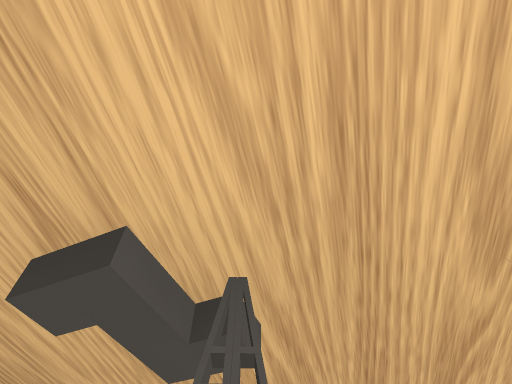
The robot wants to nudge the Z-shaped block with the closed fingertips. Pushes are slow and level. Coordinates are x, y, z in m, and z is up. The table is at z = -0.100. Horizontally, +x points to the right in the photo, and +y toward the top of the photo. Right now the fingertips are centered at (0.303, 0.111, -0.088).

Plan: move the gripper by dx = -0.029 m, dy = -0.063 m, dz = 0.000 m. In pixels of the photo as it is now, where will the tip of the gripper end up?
(177, 370)

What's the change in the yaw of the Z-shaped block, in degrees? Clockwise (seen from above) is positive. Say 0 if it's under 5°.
45

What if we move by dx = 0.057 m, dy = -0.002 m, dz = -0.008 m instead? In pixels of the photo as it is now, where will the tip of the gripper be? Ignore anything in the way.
(395, 267)

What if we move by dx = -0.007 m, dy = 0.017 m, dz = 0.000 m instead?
(215, 246)

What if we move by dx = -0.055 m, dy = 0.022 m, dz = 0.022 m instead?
(23, 291)
